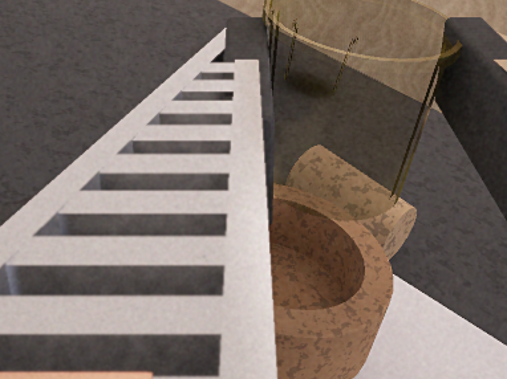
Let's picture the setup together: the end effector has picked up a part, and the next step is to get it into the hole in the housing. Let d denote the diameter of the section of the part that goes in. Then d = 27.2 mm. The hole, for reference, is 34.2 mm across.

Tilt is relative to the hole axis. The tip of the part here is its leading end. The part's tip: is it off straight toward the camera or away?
Away, by 4°.

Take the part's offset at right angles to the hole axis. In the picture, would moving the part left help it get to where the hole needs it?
Yes

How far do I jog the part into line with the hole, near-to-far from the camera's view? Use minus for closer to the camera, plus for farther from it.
+2.7 mm

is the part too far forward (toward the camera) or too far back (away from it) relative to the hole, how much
too far forward, 2.7 mm

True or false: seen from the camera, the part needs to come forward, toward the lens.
False

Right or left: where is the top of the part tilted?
left

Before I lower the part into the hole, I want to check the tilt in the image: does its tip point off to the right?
Yes

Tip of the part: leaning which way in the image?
Right
